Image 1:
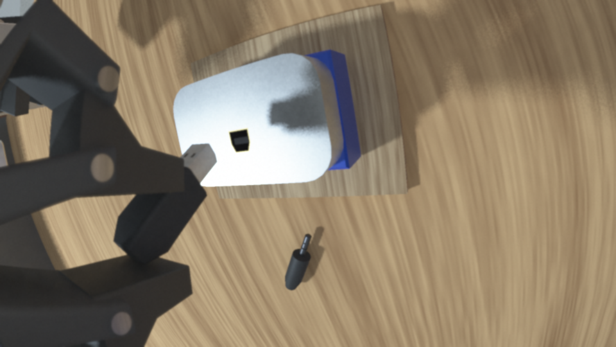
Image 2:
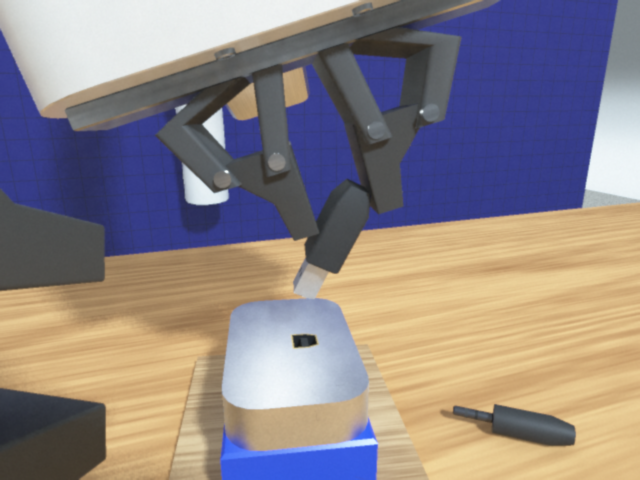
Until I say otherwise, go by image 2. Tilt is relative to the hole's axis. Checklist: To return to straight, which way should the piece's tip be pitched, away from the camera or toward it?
The tip should be pitched 3° toward the camera.
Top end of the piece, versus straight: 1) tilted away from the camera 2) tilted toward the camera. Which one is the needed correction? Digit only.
1
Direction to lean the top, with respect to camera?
Away from the camera.
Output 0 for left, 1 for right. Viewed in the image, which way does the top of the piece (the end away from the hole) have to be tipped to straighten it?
0
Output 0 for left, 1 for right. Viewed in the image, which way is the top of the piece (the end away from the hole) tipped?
1
